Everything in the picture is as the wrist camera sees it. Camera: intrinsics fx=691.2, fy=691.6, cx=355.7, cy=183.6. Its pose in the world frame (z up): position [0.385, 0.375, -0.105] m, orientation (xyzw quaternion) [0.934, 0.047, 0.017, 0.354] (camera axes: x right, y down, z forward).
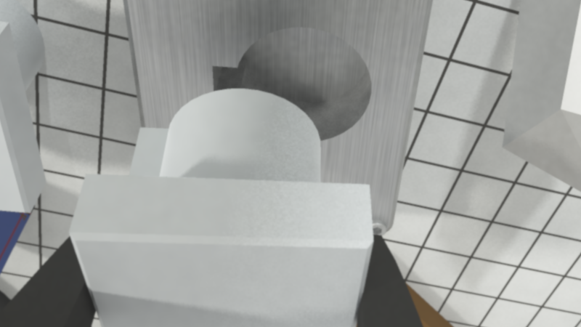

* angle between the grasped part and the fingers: 8°
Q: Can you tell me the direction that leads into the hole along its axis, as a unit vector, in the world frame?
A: [0.00, 0.00, -1.00]
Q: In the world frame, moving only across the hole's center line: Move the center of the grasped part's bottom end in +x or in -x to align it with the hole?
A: +x
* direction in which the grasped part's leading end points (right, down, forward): [-0.04, -0.75, 0.66]
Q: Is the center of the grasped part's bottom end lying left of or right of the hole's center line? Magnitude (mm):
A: 13 mm left
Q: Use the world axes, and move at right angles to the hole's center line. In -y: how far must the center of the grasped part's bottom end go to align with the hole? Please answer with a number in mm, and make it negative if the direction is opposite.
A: -1
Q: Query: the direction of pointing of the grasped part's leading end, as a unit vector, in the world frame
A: [-0.05, 0.12, -0.99]
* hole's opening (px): (303, 88)
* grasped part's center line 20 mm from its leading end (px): (239, 209)
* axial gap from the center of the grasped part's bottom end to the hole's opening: 26 mm
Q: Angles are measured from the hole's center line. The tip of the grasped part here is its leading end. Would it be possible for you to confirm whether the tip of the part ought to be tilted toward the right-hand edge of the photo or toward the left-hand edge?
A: It ought to be tilted toward the right-hand edge.
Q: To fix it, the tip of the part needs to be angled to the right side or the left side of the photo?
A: It needs to be angled to the right side.
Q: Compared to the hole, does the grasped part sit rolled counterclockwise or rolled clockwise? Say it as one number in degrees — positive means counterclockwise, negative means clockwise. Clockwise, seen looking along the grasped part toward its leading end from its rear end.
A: -1
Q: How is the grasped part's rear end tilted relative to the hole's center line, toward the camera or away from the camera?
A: away
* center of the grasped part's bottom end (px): (245, 146)
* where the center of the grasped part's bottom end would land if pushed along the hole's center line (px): (256, 86)
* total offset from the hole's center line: 13 mm
